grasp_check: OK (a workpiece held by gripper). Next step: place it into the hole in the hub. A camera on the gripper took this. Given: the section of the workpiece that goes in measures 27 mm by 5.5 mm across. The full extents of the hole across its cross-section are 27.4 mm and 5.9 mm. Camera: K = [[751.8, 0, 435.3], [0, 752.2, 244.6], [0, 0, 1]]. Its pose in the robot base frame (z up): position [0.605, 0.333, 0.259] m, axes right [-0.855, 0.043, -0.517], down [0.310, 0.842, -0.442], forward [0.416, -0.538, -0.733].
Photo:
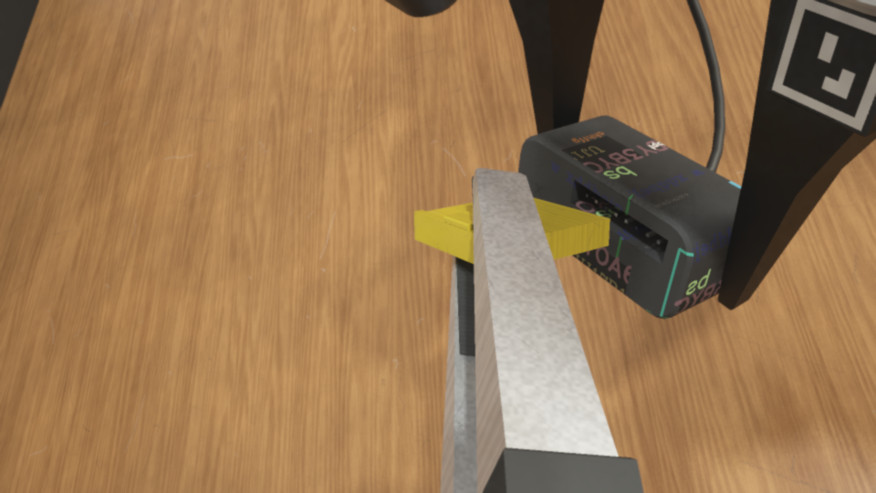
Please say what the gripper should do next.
Tilt the workpiece's rear end 6 degrees down in the image and 5 degrees away from the camera, pivoting on its leading end. Roll it 17 degrees clockwise, as seen from its rear end. Move the workpiece 4.5 mm down in the image and 4.1 mm towards the camera. Then push it straight in.
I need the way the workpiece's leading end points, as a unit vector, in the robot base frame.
[-0.53, -0.41, -0.74]
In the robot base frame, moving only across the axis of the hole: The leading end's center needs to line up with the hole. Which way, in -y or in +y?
+y
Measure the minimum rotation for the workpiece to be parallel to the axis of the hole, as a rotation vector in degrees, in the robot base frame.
[-5, 6, 0]
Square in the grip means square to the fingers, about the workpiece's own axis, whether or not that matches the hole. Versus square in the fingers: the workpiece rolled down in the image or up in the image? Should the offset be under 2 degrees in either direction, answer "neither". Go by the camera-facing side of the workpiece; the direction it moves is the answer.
Up
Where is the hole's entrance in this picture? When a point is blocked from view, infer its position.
(615, 219)
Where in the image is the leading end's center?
(561, 217)
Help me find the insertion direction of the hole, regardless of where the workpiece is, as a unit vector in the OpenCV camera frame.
[0.83, -0.29, 0.47]
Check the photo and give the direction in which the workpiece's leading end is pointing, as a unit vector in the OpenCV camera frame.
[0.82, -0.18, 0.54]
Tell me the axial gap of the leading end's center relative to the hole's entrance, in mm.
9.9 mm
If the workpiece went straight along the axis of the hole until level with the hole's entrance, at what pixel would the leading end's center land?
(596, 205)
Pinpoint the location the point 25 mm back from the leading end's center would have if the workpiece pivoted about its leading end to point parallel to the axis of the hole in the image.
(465, 253)
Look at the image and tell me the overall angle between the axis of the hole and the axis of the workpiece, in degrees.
8 degrees
